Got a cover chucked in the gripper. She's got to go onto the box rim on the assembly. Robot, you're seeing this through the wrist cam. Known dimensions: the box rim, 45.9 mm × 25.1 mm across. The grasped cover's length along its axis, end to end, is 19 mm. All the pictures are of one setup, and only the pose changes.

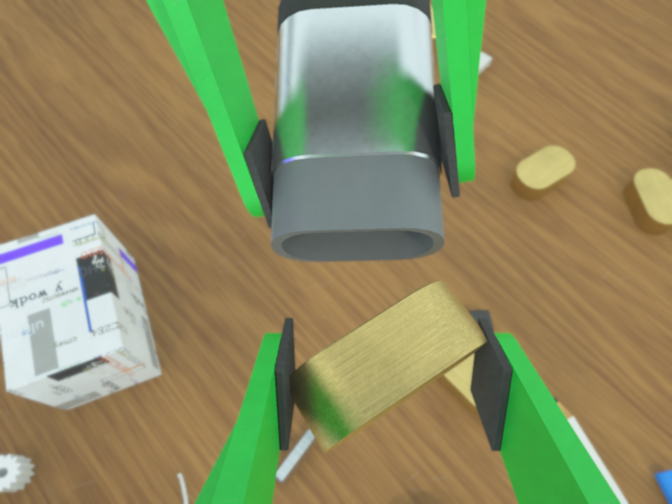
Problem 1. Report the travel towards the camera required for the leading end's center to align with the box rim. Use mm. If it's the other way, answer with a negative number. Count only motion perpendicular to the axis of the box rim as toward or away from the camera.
6.1
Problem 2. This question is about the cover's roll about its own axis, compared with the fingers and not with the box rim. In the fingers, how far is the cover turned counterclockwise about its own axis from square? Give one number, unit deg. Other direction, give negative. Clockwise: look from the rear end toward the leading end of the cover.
1
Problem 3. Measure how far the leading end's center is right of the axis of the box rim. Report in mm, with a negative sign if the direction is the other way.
2.1

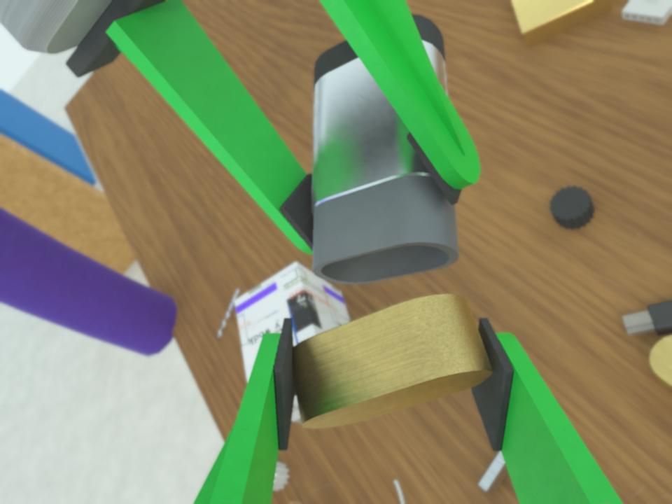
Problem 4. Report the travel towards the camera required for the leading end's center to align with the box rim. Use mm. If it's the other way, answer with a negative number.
-11.5
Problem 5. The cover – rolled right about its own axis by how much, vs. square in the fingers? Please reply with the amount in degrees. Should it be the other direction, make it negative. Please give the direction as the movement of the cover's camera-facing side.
-27
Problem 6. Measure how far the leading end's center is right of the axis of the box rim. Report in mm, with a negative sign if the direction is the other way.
-2.2

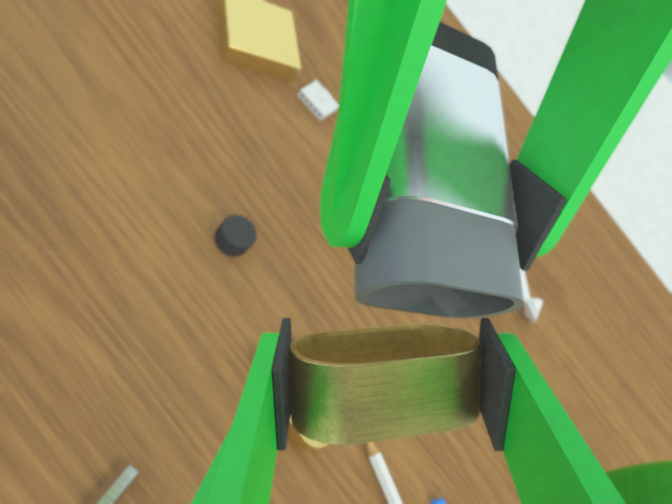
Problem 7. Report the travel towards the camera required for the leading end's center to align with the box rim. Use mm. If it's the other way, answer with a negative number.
3.5
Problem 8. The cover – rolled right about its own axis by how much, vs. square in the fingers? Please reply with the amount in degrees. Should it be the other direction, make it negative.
15
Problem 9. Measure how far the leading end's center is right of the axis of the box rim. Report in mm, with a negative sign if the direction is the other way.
-14.6

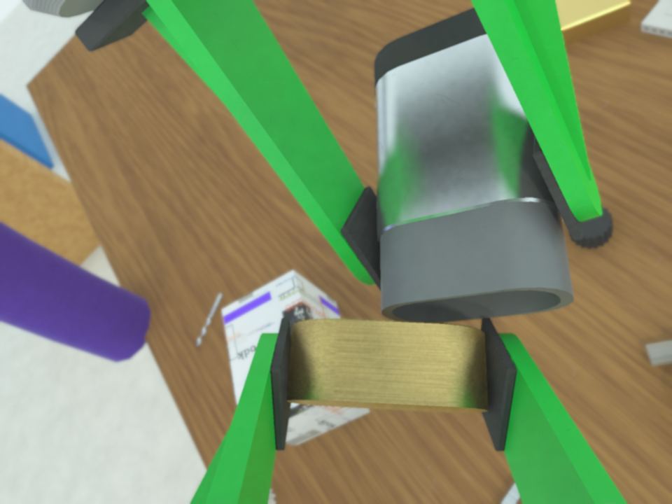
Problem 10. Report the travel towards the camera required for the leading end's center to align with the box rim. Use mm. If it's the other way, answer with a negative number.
7.7
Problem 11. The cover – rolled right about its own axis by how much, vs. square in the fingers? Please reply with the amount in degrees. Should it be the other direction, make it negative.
0
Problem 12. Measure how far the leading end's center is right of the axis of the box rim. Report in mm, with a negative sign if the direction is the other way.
-21.7

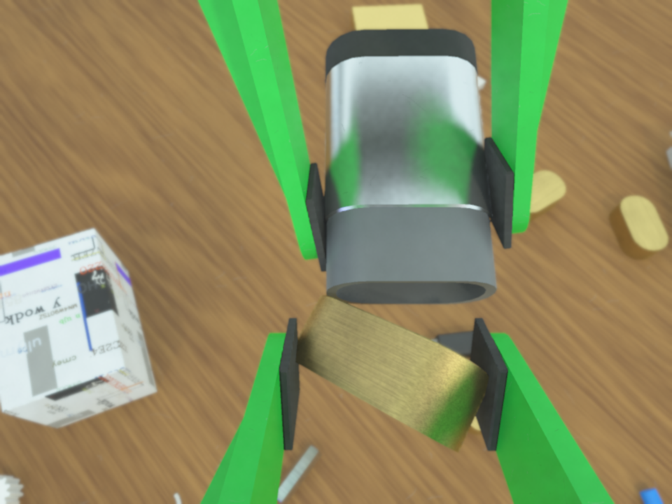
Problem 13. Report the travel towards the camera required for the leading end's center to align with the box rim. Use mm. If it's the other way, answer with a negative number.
-2.4
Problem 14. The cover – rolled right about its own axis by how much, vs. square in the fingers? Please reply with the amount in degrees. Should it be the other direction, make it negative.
-30
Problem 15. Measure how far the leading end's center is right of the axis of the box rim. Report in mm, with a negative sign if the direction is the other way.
-3.0

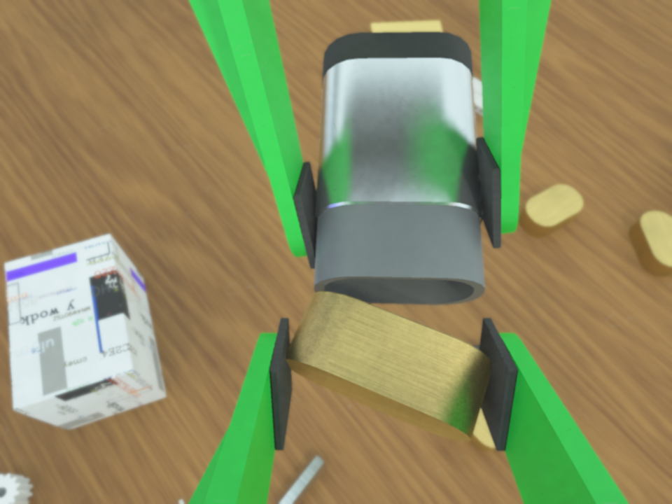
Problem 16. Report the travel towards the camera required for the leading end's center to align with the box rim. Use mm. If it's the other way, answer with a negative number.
-0.2
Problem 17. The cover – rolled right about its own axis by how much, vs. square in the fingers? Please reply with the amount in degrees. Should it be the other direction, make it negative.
0
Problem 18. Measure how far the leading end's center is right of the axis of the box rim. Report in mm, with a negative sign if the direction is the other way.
0.2

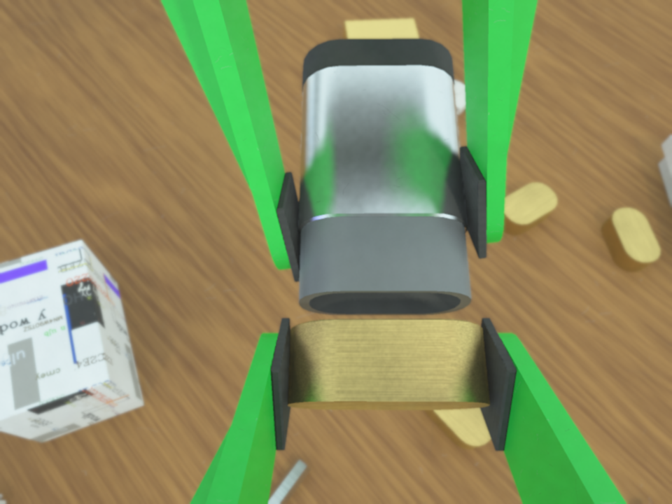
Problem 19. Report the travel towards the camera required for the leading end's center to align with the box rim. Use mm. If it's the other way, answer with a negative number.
0.0
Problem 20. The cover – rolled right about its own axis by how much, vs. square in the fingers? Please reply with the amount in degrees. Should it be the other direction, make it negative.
0
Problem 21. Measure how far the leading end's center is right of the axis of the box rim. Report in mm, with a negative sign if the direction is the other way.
0.0

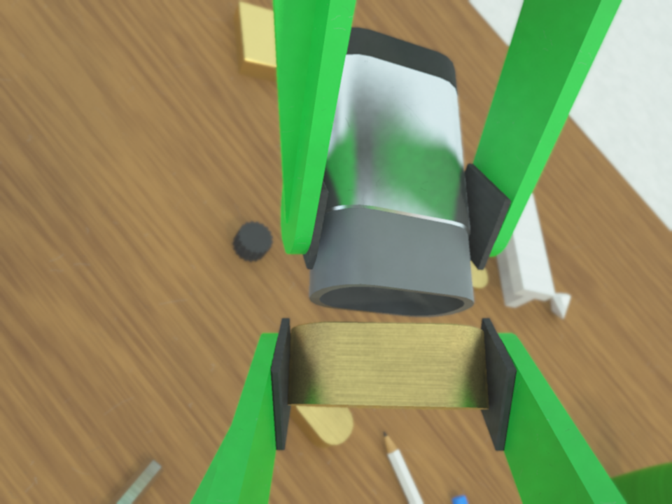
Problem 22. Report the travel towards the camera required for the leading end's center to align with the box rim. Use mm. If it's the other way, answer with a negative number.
-0.8
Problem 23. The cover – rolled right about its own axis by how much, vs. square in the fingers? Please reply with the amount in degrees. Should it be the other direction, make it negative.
0
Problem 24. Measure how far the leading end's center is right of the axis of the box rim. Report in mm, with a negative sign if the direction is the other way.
-2.2
